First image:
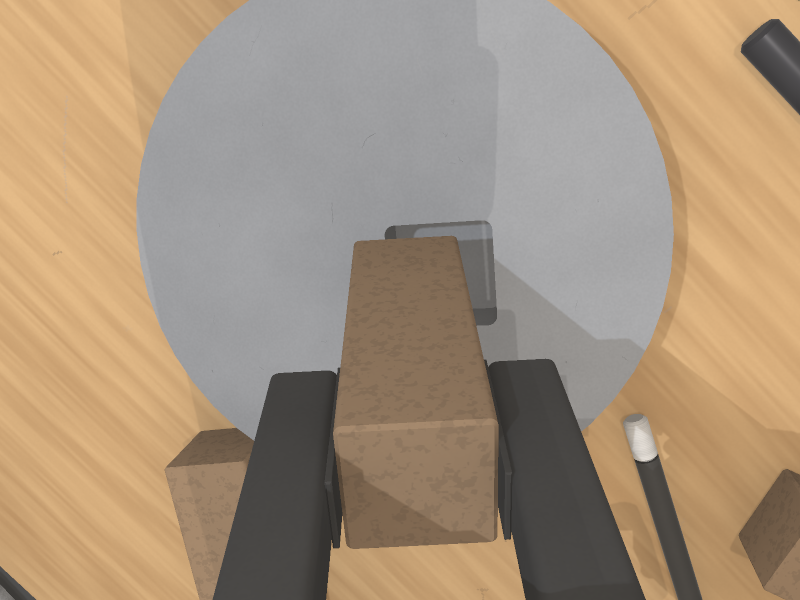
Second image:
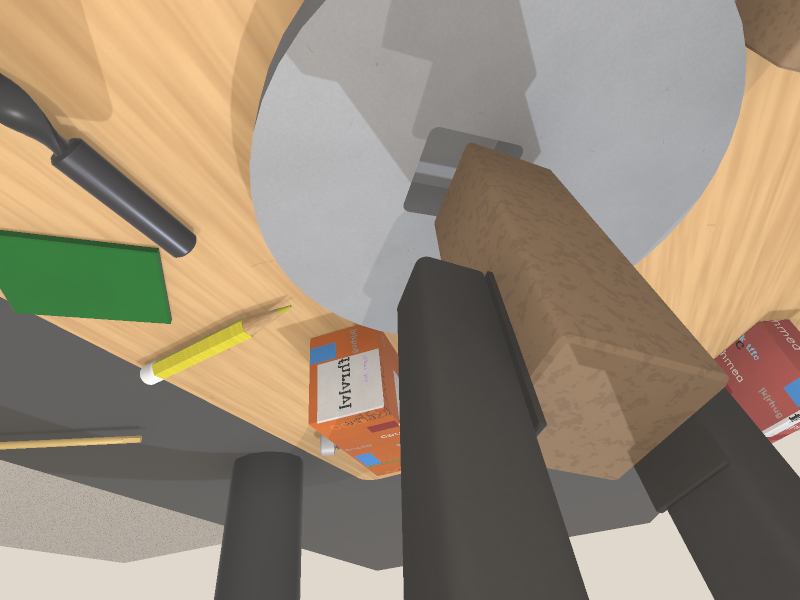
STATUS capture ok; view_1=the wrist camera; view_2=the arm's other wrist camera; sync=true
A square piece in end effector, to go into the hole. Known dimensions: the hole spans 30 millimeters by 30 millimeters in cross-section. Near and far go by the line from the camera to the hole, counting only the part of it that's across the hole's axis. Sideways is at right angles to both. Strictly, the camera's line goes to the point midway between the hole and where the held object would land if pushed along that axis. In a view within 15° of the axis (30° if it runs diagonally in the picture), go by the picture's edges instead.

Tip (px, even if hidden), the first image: (407, 283)
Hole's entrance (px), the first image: (441, 275)
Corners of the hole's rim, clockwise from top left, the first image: (383, 226), (491, 219), (497, 325), (393, 328)
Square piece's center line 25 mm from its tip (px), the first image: (410, 328)
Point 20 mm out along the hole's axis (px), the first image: (432, 294)
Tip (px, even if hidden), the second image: (490, 198)
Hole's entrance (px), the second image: (460, 180)
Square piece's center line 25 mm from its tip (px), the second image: (509, 237)
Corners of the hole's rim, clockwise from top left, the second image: (432, 125), (526, 146), (483, 223), (401, 210)
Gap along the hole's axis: 7.0 mm
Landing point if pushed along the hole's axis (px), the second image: (485, 184)
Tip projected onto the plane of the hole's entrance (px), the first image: (411, 277)
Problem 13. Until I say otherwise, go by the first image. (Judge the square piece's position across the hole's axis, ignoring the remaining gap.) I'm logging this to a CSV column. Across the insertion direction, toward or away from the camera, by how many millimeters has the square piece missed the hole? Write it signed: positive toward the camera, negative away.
-4.6
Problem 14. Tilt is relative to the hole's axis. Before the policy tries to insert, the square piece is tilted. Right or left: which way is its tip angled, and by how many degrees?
Left, 14 degrees
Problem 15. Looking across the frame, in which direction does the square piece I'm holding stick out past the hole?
To the left.
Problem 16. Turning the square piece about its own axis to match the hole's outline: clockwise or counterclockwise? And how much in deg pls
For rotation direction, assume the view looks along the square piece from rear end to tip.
3° counterclockwise
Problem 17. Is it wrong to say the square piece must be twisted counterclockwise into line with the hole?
No
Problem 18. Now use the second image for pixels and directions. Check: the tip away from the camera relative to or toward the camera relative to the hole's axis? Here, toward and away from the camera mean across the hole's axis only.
Away
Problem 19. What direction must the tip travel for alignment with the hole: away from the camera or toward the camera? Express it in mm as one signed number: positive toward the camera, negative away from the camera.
5.4
